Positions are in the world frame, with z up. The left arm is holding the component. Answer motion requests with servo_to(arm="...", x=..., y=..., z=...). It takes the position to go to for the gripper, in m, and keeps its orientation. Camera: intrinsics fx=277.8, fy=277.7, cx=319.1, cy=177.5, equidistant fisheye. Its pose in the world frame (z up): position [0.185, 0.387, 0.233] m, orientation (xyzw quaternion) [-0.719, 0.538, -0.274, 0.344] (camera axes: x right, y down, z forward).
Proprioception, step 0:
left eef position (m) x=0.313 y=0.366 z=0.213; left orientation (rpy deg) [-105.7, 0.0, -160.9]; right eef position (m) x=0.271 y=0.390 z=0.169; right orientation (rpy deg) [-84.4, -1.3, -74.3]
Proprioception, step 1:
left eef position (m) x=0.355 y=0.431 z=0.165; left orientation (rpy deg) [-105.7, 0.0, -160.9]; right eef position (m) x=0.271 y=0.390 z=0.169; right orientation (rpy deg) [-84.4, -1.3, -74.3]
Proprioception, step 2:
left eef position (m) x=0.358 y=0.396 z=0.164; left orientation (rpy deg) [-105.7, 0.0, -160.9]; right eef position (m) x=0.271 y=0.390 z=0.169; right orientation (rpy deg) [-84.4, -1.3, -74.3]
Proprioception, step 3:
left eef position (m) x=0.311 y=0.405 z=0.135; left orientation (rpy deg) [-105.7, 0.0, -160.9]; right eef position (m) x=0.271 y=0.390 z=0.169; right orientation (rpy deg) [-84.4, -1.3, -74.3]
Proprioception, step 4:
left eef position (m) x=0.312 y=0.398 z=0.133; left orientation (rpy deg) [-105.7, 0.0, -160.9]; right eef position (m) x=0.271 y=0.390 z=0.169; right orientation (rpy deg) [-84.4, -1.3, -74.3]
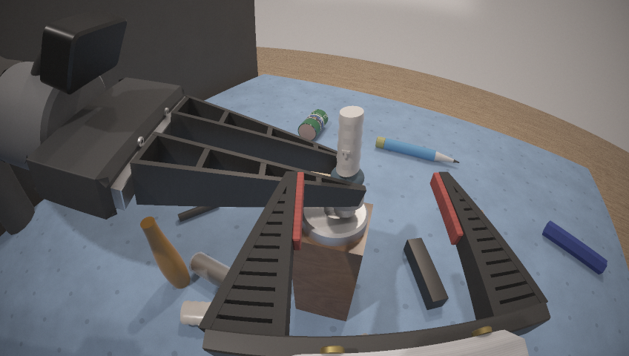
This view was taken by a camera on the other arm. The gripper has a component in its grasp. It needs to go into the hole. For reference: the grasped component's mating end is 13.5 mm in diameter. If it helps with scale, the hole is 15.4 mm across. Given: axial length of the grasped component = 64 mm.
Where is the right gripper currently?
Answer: x=0.271 y=0.390 z=0.169
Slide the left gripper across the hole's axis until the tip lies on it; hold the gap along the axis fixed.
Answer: servo_to(arm="left", x=0.314, y=0.404, z=0.133)
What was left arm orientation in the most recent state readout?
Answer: [-105.7, 0.0, -160.9]
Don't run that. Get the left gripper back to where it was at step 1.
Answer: servo_to(arm="left", x=0.355, y=0.431, z=0.165)
